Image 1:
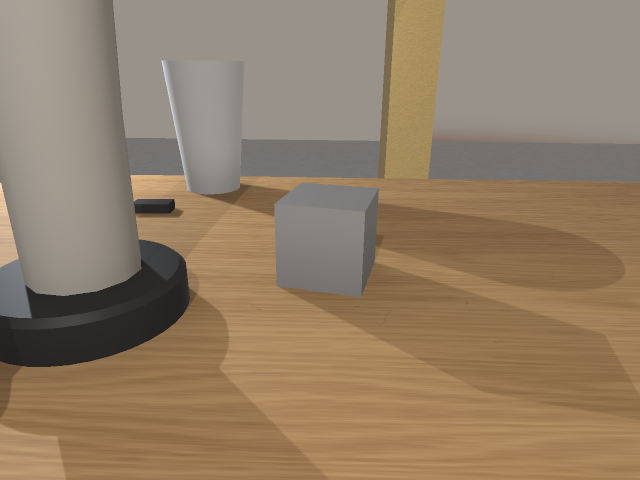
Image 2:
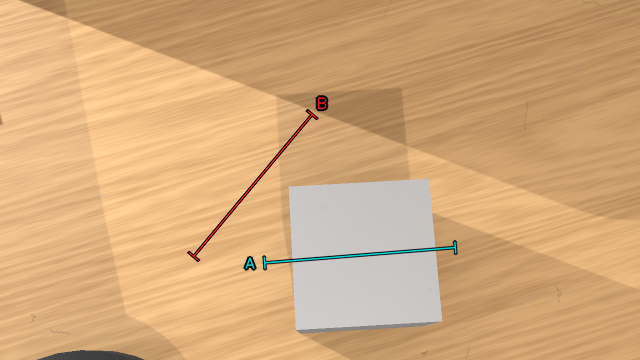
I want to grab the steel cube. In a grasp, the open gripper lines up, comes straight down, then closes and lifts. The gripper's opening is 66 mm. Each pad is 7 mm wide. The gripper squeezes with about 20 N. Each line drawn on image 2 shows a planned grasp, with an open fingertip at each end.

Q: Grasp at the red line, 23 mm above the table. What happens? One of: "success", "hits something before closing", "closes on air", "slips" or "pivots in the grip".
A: closes on air
